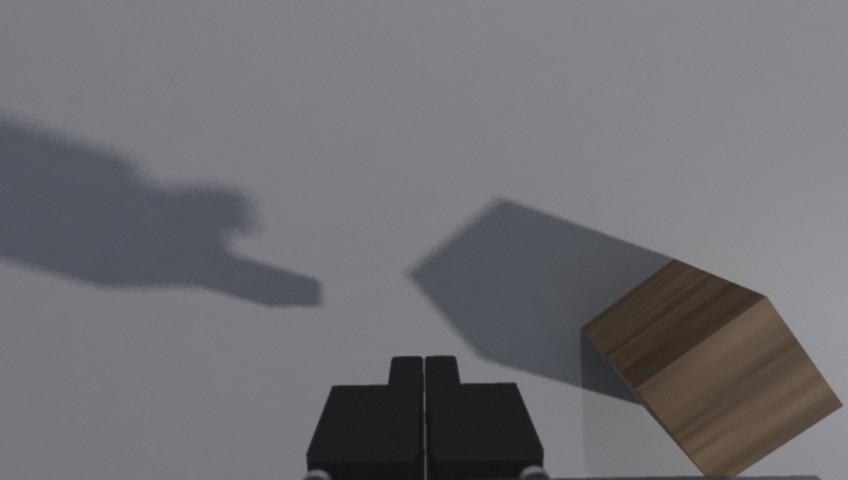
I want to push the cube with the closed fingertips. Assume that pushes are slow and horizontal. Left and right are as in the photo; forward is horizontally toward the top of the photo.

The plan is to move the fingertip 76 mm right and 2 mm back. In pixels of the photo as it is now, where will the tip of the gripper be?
[691, 376]

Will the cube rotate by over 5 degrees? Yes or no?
Yes

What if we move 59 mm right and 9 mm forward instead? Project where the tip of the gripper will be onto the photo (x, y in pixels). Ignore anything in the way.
[634, 338]

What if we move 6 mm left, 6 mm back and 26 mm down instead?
[407, 349]

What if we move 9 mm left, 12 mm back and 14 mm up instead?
[389, 441]
